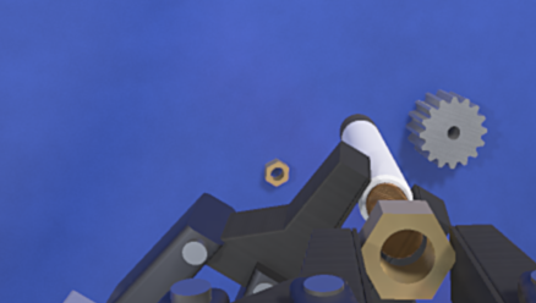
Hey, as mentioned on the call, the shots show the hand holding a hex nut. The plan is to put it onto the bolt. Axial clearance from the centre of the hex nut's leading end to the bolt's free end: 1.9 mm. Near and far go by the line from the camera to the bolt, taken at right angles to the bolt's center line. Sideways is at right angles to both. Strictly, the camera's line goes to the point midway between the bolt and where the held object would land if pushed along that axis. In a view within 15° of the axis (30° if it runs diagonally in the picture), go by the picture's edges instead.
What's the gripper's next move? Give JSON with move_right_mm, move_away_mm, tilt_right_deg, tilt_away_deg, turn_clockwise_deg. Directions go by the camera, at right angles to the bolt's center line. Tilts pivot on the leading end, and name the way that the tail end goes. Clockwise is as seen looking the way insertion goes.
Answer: {"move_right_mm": 0.0, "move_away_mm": 0.0, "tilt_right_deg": 0, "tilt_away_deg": 0, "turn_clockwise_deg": 0}
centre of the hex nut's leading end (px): x=401, y=240
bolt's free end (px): x=399, y=235
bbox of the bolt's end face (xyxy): [375, 212, 422, 259]
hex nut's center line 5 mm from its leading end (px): x=405, y=251
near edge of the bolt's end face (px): x=390, y=213
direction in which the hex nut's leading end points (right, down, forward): [0.00, -0.04, 1.00]
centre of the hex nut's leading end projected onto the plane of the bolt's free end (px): x=399, y=235
